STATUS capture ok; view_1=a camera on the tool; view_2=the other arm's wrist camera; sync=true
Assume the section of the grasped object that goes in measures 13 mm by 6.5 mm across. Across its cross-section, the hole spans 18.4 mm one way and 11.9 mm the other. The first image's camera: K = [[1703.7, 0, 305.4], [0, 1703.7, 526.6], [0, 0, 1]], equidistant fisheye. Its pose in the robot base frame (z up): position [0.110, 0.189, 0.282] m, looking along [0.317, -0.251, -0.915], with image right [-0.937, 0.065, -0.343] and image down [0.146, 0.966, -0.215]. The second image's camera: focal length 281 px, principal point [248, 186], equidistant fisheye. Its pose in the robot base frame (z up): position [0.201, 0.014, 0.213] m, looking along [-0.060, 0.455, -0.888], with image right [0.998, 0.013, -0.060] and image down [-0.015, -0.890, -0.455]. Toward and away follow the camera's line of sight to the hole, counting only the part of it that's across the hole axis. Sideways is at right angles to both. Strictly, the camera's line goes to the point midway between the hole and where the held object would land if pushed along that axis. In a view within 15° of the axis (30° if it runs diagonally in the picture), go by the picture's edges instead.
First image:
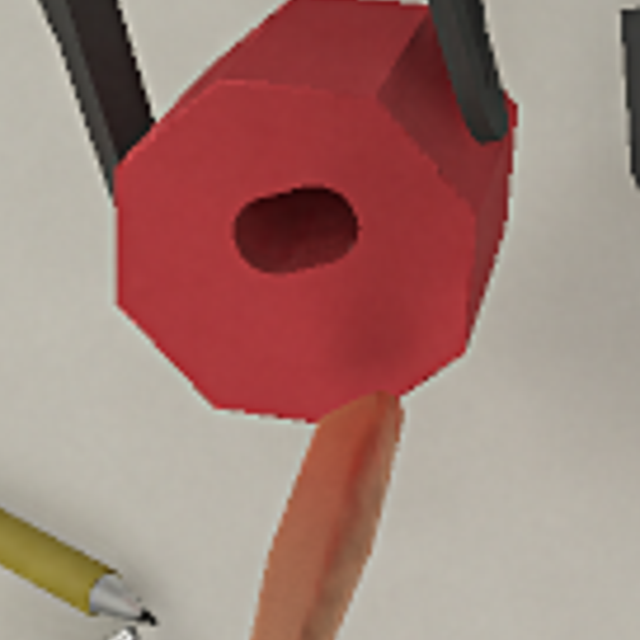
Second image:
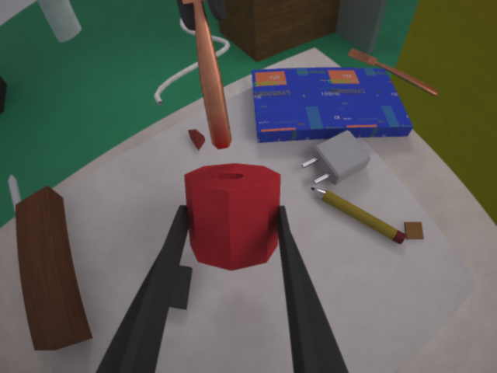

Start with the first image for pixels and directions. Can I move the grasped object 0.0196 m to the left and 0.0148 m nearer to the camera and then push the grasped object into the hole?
No. Tilt the grasped object's rear end 11.1 degrees further from the camera, pivoting on its leading end. Twist it 10.2 degrees clockwise, as seen from its rear end. Then make that move, and slide it straight in.
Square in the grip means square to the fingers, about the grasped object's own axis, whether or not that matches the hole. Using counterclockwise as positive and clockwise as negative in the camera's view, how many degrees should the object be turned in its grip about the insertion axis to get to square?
-26.7°
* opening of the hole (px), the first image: [295, 230]
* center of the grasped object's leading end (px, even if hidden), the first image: [362, 414]
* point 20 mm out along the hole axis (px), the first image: [259, 291]
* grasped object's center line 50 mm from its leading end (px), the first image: [315, 565]
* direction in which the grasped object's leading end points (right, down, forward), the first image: [0.13, -0.40, 0.91]
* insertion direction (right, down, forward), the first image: [0.23, -0.54, 0.81]
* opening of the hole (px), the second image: [227, 175]
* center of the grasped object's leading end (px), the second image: [223, 147]
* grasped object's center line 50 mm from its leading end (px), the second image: [209, 69]
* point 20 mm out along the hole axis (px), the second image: [226, 140]
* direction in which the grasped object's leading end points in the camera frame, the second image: [0.14, 0.89, 0.42]
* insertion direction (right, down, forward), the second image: [0.00, 0.95, 0.31]
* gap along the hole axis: 0.0116 m
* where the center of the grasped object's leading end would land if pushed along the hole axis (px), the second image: [223, 165]
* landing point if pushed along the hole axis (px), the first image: [378, 375]
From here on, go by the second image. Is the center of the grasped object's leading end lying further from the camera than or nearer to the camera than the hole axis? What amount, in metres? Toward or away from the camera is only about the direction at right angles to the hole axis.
further, 0.0245 m
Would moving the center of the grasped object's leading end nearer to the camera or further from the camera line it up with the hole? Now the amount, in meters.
nearer, 0.0245 m
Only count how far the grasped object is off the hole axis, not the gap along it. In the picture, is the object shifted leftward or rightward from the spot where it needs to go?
It's shifted leftward.
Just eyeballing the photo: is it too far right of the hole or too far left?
It's too far left.
